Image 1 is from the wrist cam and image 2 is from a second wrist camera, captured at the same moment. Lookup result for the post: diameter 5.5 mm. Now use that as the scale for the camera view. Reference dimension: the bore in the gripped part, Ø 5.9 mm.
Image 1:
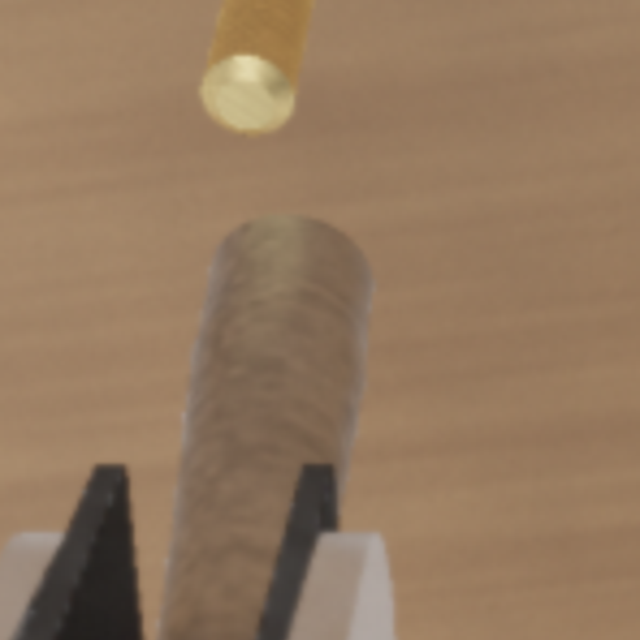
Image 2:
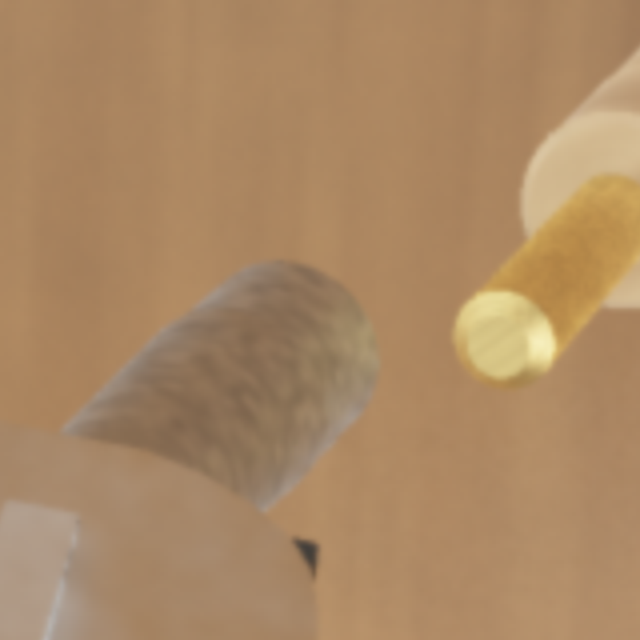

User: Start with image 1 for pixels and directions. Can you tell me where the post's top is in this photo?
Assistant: (245, 105)
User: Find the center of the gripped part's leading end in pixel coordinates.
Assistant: (292, 278)
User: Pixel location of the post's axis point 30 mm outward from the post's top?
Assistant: (174, 421)
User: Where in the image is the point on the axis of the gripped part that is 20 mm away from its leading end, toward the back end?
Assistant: (260, 492)
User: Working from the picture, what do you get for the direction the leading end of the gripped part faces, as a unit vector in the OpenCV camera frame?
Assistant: [0.00, -0.71, 0.71]
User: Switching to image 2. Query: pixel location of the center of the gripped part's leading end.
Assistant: (291, 349)
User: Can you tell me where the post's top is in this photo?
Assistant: (498, 346)
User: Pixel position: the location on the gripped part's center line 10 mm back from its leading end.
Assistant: (222, 414)
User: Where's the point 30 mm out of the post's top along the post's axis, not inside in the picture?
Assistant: (314, 552)
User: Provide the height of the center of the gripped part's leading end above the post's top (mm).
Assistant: 4
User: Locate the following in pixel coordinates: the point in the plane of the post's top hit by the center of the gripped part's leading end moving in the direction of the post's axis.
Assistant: (314, 328)
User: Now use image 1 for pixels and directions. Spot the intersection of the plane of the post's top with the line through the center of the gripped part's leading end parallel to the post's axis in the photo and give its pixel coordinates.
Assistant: (298, 243)
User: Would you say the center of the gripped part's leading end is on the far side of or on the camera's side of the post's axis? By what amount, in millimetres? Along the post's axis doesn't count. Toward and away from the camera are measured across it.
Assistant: 9 mm to the far side
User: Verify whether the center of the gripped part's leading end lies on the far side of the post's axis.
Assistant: Yes
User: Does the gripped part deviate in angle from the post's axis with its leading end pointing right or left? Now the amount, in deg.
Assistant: 1.3 degrees left
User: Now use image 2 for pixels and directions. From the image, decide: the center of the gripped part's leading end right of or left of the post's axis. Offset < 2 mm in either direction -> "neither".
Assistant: Left
